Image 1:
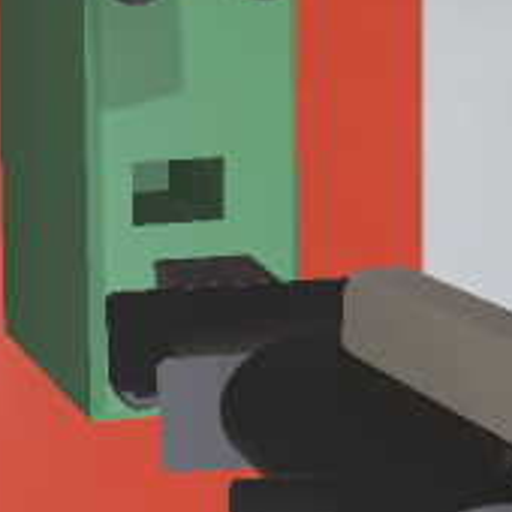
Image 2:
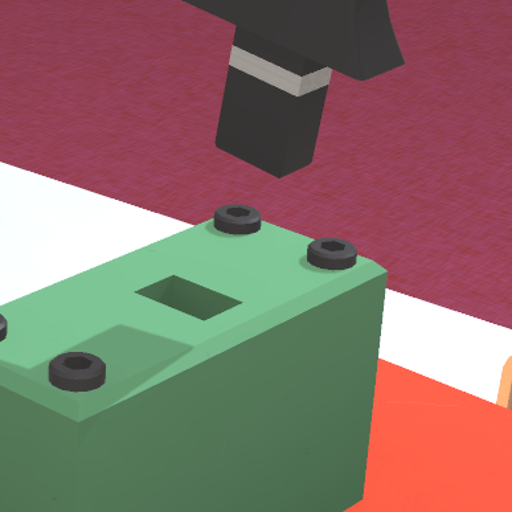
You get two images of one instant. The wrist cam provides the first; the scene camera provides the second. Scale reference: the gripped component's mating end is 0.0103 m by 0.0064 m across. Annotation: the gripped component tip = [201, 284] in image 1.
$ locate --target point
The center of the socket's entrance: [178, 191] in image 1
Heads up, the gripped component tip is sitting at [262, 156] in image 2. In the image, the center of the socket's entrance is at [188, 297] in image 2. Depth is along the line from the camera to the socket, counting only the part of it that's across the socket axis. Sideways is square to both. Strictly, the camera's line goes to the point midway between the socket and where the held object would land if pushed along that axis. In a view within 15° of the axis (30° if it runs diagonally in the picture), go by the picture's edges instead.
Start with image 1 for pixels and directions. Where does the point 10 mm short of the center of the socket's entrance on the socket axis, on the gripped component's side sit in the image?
[214, 210]

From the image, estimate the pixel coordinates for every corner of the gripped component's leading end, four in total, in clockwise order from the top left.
[155, 260], [245, 254], [247, 309], [157, 314]

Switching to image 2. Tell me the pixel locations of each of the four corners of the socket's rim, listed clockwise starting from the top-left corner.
[133, 292], [173, 274], [243, 302], [204, 320]

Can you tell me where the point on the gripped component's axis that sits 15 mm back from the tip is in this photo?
[285, 42]

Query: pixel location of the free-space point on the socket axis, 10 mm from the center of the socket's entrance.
[192, 224]

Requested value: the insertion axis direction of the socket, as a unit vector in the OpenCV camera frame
[-0.04, 0.89, 0.46]

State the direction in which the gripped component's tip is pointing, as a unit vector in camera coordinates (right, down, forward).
[-0.14, 0.83, 0.55]

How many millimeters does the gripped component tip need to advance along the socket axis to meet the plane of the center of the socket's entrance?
19.1 mm

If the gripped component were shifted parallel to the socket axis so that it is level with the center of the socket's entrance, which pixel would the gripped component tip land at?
[252, 298]

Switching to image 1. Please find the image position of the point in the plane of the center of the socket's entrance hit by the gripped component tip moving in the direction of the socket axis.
[133, 240]

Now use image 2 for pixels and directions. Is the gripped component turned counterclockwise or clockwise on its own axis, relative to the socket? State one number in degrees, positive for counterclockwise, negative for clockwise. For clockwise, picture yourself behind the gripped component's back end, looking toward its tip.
2

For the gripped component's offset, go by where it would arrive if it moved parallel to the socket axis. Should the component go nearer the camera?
Yes

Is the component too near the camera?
No

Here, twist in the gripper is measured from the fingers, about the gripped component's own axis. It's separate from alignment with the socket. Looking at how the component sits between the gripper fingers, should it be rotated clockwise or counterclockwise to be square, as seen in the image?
Clockwise

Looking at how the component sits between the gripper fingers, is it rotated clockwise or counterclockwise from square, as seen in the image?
Counterclockwise

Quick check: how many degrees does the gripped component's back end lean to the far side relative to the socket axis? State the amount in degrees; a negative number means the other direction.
-6

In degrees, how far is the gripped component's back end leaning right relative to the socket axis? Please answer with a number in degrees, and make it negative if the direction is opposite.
6

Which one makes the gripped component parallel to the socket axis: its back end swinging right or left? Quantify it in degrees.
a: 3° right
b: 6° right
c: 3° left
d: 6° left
d

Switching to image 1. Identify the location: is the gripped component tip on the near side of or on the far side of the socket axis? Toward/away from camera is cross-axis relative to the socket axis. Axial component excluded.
Near side

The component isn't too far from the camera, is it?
No, it isn't.
